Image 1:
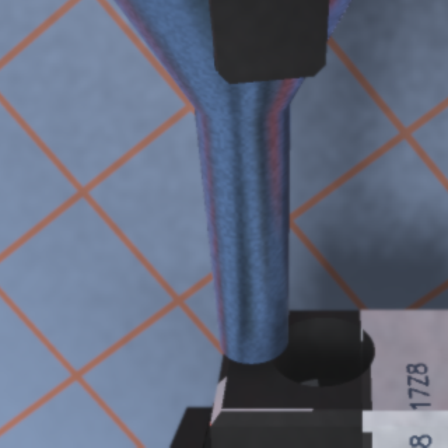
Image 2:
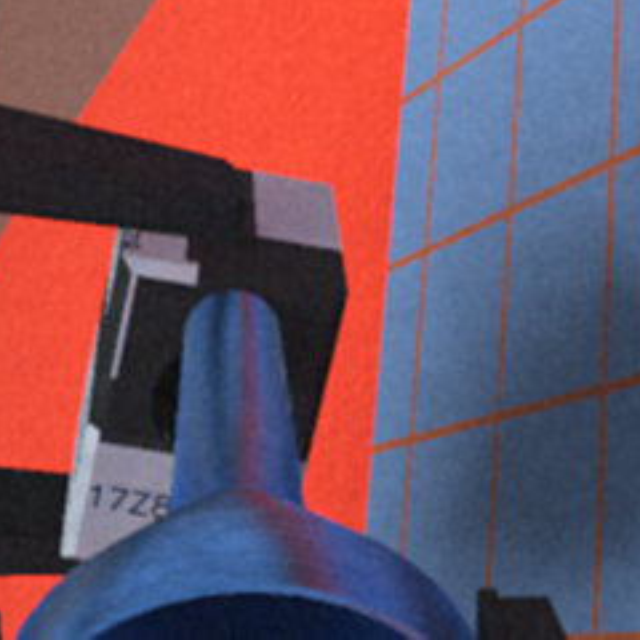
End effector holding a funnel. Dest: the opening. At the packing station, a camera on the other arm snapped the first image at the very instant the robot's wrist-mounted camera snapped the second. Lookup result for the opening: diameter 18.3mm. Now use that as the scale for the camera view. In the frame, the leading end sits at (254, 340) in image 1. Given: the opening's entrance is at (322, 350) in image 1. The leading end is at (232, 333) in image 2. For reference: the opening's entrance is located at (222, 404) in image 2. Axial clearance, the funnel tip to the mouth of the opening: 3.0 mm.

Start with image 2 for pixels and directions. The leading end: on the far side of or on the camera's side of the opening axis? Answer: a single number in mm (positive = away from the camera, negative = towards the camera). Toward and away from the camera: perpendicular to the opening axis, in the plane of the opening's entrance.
-11.8
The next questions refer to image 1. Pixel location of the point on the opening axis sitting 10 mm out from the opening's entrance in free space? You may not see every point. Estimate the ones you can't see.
(322, 303)
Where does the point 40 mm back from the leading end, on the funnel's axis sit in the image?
(244, 133)
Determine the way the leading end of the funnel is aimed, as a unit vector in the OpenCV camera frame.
[0.00, 0.91, 0.40]
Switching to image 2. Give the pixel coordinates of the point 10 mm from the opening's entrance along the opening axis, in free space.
(223, 446)
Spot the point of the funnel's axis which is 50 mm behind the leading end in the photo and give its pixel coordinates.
(238, 576)
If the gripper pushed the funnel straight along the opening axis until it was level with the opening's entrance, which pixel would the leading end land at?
(231, 322)
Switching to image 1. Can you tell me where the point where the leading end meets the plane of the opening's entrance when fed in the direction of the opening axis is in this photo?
(255, 354)
